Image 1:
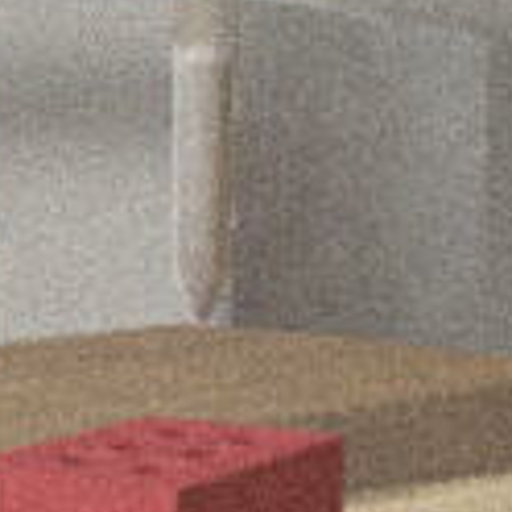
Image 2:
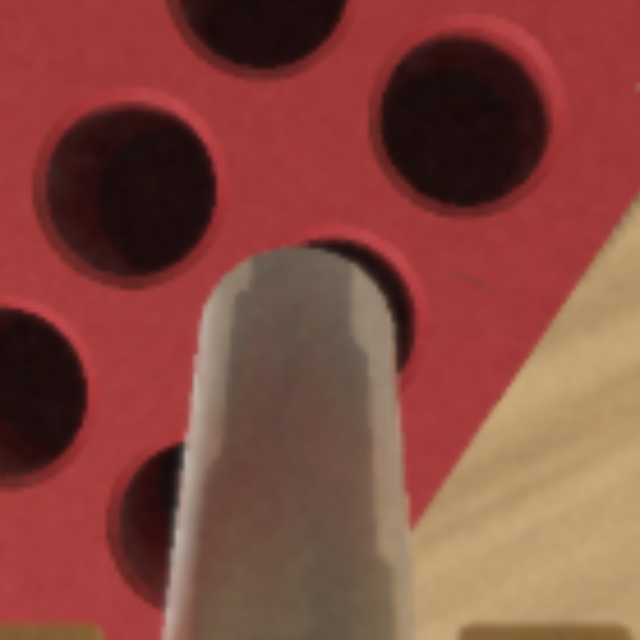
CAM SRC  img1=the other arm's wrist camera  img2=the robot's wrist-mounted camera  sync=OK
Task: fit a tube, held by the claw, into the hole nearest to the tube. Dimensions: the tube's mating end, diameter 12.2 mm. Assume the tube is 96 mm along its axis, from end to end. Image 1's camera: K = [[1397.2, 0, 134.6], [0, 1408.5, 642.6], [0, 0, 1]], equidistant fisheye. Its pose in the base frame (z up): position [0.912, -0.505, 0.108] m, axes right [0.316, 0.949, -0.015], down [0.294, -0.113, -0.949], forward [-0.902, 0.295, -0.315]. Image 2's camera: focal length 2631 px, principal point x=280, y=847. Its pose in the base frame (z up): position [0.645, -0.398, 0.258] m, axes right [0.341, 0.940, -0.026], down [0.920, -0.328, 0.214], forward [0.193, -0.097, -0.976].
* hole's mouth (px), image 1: x=213, y=452
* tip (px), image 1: x=202, y=323
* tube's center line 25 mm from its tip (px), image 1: x=203, y=207
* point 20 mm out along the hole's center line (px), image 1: x=213, y=355
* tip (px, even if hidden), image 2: x=297, y=286
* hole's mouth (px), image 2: x=331, y=324
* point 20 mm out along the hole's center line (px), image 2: x=329, y=330
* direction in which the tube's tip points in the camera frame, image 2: [0.01, -0.50, 0.87]
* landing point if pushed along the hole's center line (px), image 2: x=304, y=284
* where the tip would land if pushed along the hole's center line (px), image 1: x=203, y=449
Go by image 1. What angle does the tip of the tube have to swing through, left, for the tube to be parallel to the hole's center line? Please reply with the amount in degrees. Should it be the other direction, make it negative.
-1
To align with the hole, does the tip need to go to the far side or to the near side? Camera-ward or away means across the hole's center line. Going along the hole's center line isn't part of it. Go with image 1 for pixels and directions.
near side
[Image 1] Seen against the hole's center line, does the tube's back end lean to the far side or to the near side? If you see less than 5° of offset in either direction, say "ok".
near side
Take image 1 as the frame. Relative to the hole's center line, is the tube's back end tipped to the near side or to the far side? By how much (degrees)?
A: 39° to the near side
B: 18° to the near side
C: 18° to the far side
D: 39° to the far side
B
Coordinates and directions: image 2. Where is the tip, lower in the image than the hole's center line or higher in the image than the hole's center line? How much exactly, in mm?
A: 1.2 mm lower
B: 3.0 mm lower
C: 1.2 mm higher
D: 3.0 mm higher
D
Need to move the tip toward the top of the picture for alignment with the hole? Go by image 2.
no
